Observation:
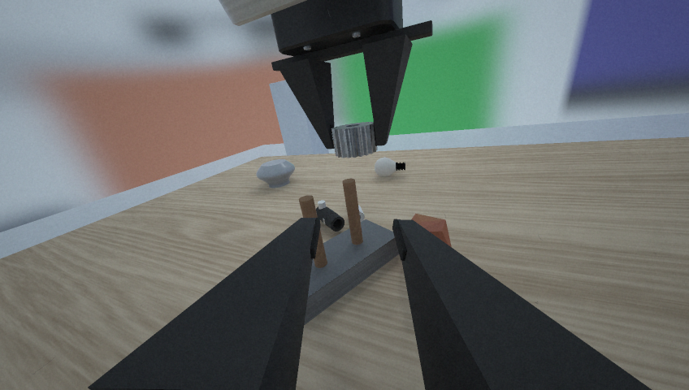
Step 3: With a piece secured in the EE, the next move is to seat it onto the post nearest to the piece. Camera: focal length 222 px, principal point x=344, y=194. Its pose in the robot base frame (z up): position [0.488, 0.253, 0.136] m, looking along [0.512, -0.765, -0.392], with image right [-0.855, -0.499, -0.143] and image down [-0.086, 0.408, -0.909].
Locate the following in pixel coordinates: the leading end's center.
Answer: x=356, y=152
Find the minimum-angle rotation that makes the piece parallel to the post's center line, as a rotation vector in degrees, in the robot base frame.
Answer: [0, 0, 0]
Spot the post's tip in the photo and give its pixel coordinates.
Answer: x=348, y=180
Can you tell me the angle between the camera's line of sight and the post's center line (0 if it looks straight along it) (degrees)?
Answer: 70°
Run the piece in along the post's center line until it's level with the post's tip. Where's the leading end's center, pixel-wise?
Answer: x=359, y=177
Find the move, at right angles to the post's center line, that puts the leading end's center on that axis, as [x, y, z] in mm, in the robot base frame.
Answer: [6.4, 8.2, 0.0]
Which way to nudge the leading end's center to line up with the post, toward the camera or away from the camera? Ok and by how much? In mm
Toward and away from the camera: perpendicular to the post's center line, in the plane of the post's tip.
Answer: Can't tell exactly from this view: probably between 12.0 mm toward and 0.0 mm. A closer look or another angle would help.
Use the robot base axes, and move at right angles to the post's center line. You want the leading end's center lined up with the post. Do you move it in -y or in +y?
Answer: +y
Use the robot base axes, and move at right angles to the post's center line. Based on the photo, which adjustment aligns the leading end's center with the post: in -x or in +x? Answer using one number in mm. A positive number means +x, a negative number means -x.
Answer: 6.4
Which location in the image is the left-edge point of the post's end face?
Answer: x=342, y=181
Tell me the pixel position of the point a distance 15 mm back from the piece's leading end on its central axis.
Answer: x=354, y=134
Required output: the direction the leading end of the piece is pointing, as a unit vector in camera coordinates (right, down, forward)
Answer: [0.14, 0.91, 0.39]
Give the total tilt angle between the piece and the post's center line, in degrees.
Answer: 0°
